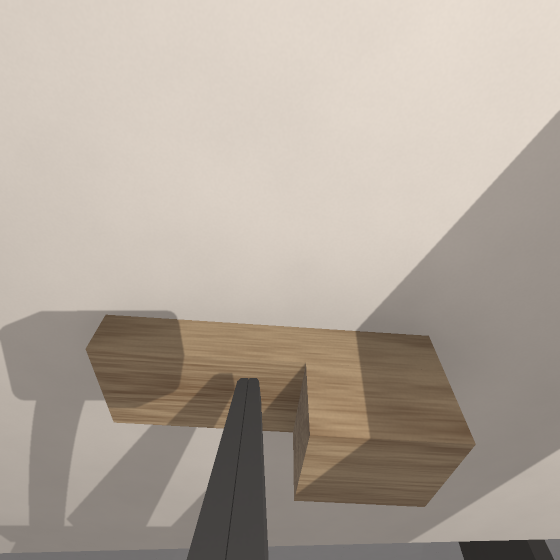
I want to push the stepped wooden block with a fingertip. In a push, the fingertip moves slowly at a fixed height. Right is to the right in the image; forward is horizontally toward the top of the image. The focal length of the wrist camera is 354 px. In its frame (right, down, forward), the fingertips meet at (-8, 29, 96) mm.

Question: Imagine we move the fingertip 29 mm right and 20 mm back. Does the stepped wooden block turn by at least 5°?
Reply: Yes

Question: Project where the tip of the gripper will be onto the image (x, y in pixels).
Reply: (349, 427)

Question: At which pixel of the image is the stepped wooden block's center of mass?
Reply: (301, 400)

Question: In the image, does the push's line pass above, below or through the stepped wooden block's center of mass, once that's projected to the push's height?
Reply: Above it
